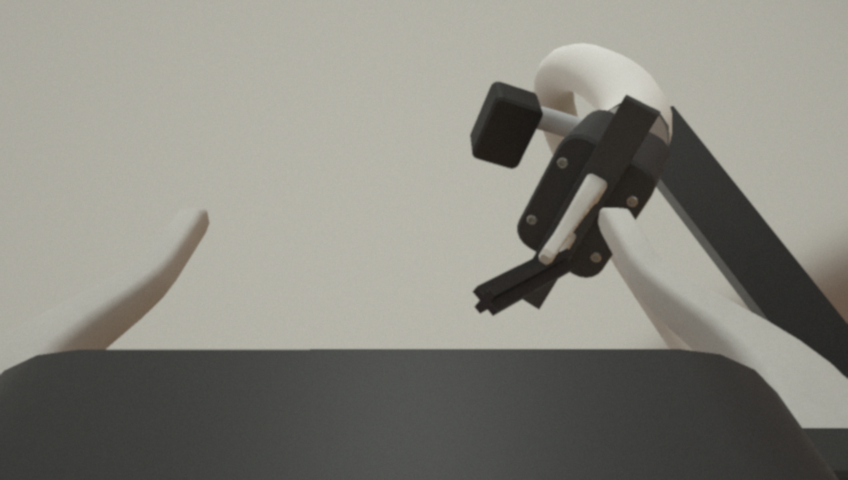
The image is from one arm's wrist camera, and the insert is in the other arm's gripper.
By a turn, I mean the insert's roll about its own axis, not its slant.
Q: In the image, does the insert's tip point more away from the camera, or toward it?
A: Toward
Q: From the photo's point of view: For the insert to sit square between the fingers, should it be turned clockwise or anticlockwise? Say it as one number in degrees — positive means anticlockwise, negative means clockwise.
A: 10
